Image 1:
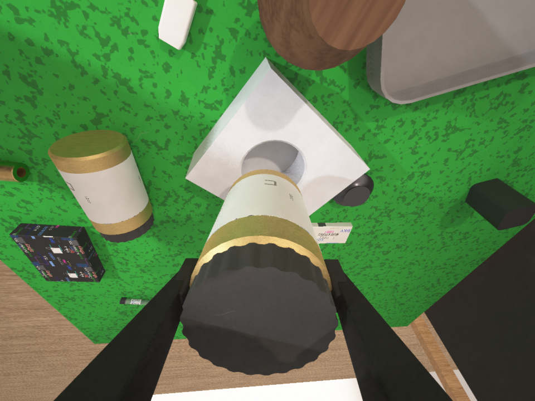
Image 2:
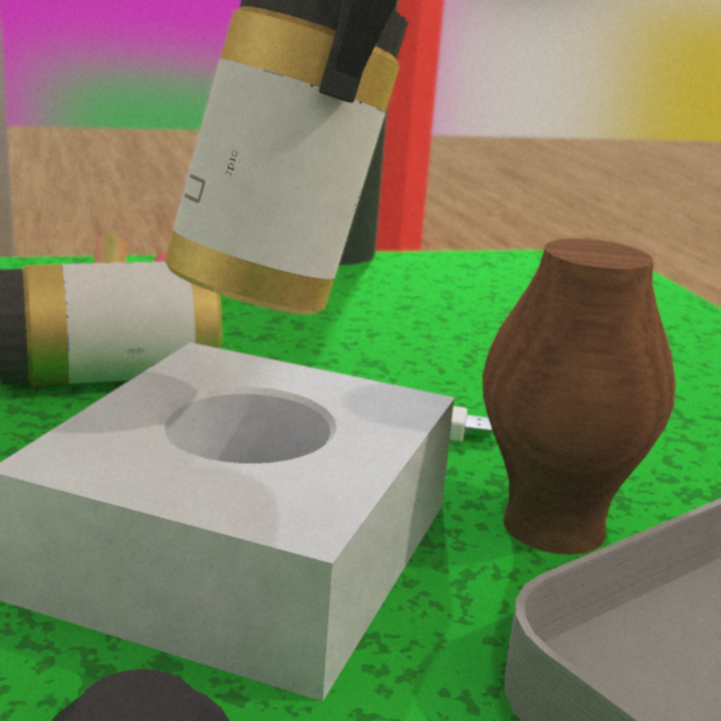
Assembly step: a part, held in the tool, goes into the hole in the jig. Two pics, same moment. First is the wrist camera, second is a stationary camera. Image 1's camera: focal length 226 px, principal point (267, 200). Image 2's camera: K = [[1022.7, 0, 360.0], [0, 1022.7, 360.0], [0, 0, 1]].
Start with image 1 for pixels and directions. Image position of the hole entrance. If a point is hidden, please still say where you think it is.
(273, 171)

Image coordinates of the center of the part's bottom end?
(264, 205)

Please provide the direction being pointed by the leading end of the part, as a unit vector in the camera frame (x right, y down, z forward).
[0.01, -0.40, 0.91]

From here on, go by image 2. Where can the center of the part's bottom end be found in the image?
(244, 289)

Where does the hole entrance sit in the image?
(248, 422)

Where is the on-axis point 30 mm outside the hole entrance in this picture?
(250, 340)

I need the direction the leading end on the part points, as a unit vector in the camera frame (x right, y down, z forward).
[-0.30, 0.94, 0.18]

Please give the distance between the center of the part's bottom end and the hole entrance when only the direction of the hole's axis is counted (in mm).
44.4

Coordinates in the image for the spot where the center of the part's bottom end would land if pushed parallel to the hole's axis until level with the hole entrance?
(240, 409)

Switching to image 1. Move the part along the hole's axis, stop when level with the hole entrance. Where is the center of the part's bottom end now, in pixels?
(261, 172)

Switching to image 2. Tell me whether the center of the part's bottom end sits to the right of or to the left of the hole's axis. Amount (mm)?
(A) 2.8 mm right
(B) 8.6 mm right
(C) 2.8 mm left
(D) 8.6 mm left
C

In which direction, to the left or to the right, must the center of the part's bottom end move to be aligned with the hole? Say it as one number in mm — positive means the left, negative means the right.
-2.8

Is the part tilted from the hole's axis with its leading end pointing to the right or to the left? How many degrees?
14° left

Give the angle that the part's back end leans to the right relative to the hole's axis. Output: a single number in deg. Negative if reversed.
+14

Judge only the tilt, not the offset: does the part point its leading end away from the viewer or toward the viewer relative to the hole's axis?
toward

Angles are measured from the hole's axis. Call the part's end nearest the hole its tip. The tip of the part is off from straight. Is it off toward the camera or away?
toward

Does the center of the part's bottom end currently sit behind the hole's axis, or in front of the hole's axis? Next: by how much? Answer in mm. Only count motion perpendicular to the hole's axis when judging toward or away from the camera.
10.6 mm behind

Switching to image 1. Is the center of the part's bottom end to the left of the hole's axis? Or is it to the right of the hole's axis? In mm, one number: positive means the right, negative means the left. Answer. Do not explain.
-10.9
